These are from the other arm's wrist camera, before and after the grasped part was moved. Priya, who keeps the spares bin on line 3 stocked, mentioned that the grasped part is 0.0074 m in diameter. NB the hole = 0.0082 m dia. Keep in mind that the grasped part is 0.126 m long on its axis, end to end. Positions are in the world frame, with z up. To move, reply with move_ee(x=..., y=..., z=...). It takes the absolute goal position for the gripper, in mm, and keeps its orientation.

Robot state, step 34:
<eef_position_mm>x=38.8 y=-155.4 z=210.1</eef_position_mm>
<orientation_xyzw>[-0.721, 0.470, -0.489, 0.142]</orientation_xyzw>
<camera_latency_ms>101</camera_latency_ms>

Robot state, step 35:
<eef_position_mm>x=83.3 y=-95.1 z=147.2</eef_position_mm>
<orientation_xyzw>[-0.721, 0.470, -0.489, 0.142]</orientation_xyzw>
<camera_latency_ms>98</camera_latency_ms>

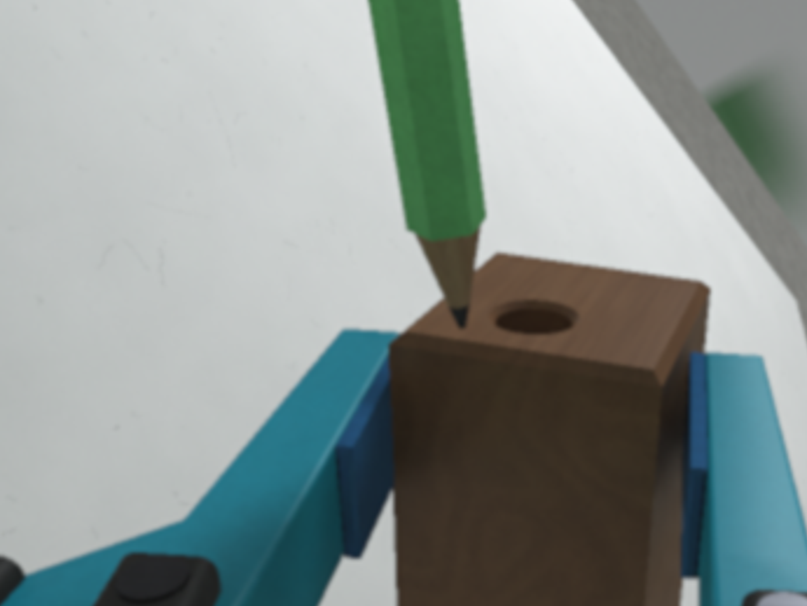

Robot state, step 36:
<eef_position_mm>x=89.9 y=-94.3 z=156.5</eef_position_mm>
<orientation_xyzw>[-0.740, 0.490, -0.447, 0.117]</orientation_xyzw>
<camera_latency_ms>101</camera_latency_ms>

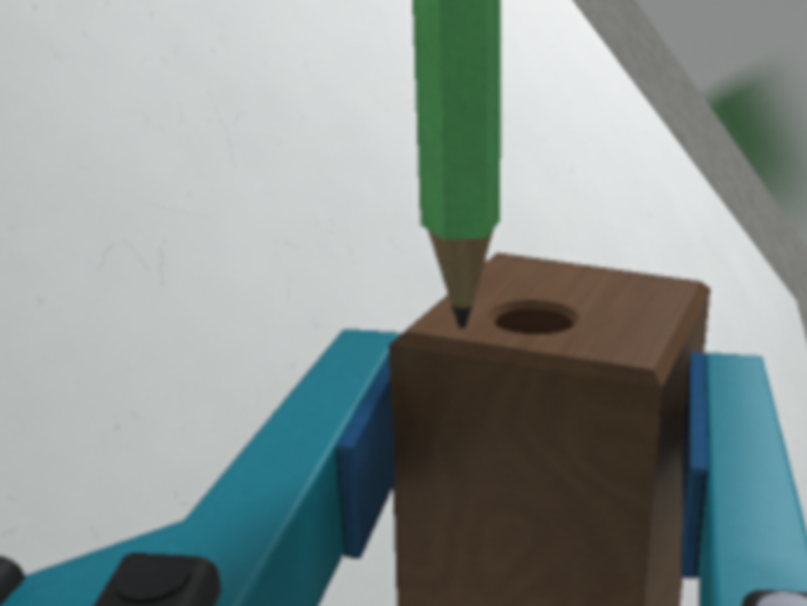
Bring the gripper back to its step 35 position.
move_ee(x=83.3, y=-95.1, z=147.2)
